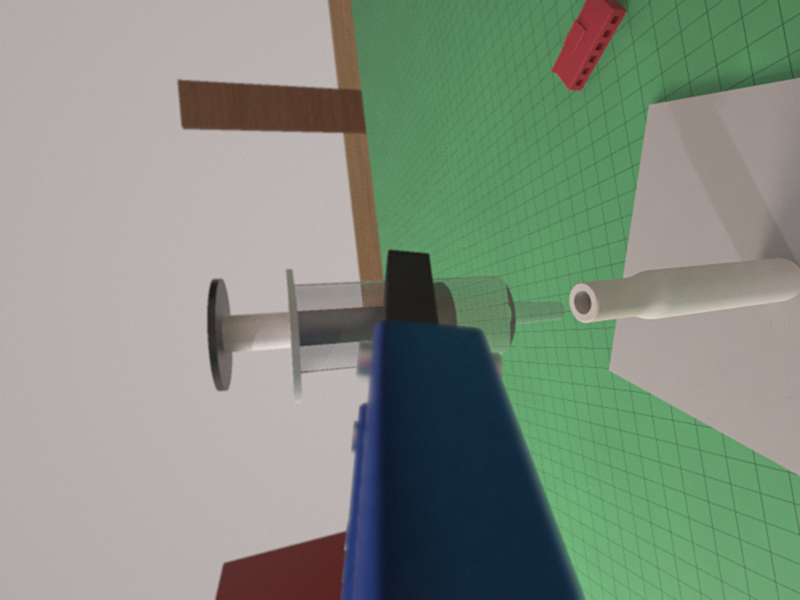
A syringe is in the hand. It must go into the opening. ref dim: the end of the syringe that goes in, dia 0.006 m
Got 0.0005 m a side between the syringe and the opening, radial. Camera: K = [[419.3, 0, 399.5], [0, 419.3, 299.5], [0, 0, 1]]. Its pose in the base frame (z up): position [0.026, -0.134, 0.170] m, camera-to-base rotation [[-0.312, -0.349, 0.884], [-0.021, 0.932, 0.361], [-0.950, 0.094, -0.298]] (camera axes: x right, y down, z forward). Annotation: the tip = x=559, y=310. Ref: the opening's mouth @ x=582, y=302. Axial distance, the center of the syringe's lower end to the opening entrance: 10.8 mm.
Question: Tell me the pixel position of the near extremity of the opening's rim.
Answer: x=591, y=301
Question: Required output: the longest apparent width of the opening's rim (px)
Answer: 24
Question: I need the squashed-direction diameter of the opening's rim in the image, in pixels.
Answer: 17
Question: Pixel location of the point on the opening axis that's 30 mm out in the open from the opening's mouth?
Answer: x=488, y=313
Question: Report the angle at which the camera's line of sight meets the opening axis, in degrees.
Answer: 49.3
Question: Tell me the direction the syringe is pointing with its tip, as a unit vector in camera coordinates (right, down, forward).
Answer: [0.96, -0.05, 0.26]
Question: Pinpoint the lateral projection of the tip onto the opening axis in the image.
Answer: x=550, y=306
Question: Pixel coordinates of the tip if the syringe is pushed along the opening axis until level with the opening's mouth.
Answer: x=591, y=306
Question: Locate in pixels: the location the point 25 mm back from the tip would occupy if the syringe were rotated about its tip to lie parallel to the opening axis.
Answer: x=475, y=320
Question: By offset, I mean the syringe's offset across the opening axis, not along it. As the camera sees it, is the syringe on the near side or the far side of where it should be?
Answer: the near side
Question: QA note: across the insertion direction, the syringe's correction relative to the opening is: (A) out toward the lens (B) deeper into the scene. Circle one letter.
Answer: B
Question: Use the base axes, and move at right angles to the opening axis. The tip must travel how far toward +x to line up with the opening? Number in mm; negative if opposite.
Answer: 4
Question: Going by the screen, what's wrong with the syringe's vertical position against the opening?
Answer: It's low
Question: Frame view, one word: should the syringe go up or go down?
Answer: up
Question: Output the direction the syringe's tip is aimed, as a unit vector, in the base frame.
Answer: [-0.05, 0.02, -1.00]
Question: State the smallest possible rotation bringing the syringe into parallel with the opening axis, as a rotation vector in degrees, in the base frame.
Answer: [-1, -3, 0]
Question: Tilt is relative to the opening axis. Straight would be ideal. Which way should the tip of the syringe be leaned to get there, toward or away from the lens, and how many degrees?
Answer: Away from the lens, 1.9°
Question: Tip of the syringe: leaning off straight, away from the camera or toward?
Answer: Toward
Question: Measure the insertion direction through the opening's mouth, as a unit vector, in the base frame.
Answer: [0.00, 0.00, -1.00]
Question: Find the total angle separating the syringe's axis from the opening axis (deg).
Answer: 3.1
